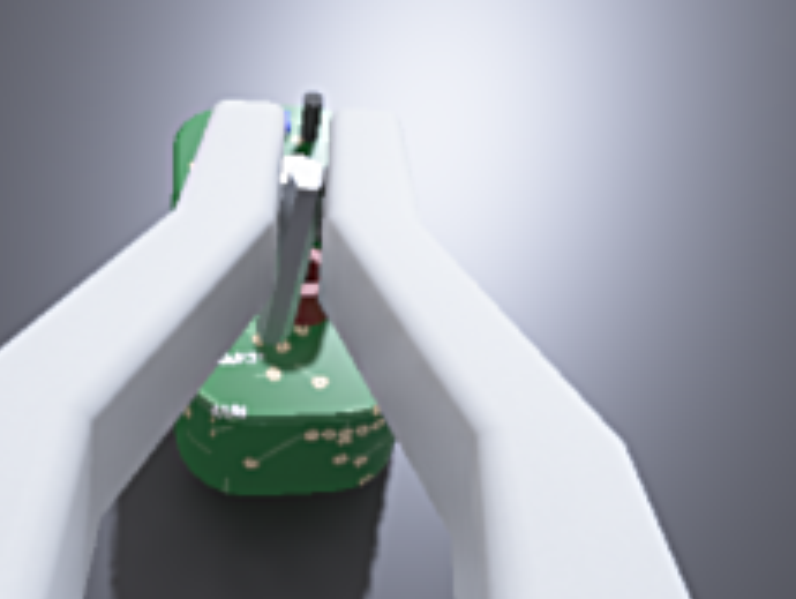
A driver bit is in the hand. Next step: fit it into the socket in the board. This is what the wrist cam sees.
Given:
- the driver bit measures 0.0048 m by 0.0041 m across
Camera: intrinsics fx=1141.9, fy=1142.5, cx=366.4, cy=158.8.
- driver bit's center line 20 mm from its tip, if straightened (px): (283, 226)
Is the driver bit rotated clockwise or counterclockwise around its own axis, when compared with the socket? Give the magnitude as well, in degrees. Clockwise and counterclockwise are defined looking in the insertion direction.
Unclear from this view: somewhere between 17 degrees clockwise and 16 degrees counterclockwise. A closer look or another angle would help.
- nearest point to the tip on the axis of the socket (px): (308, 257)
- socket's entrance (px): (306, 271)
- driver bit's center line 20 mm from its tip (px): (293, 244)
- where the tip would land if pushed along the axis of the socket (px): (271, 345)
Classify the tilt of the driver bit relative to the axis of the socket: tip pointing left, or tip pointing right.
left
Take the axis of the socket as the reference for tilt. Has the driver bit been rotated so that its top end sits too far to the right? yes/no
yes
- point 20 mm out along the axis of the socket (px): (319, 169)
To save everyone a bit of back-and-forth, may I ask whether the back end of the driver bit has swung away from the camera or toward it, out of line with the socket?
Toward
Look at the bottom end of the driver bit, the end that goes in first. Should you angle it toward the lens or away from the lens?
toward
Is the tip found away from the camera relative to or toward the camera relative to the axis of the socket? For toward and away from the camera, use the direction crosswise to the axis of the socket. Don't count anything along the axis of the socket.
toward
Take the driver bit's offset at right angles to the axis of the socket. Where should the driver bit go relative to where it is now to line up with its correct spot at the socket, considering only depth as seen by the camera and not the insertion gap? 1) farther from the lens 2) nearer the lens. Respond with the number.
1
